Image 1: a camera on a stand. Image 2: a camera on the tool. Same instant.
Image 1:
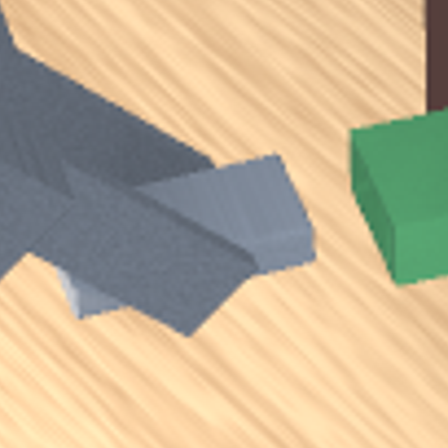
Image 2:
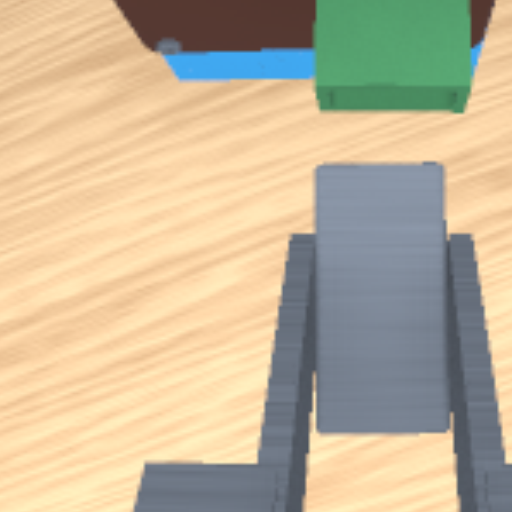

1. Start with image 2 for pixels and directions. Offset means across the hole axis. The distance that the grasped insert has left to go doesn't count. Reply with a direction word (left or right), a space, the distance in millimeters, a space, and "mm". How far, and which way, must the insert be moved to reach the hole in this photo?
right 1.9 mm
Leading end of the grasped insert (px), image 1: (297, 207)
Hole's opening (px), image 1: (372, 207)
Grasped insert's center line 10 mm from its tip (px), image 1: (231, 222)
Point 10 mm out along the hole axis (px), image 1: (305, 222)
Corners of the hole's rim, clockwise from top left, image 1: (353, 147), (390, 227), (391, 269), (354, 188)
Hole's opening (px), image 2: (392, 99)
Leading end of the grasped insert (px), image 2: (379, 168)
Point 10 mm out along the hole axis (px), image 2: (392, 166)
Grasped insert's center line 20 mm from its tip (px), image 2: (381, 313)
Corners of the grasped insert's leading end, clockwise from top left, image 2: (317, 164), (441, 162), (437, 173), (320, 175)
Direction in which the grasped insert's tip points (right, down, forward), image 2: [-0.02, -0.99, 0.10]
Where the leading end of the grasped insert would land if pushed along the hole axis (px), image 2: (379, 95)
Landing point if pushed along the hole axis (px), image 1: (368, 191)
